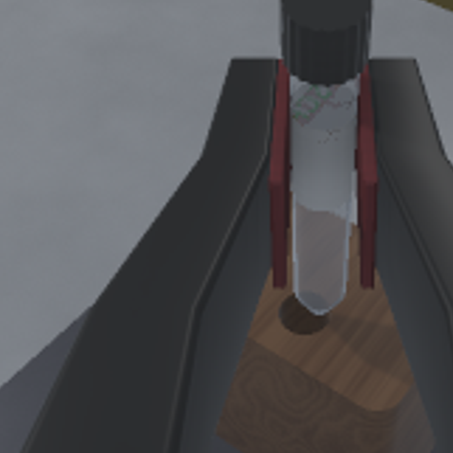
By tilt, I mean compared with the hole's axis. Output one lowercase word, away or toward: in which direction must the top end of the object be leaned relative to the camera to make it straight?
away
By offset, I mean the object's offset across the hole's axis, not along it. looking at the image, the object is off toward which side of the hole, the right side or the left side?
the right side
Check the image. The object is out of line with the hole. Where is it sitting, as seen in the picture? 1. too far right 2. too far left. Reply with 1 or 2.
1
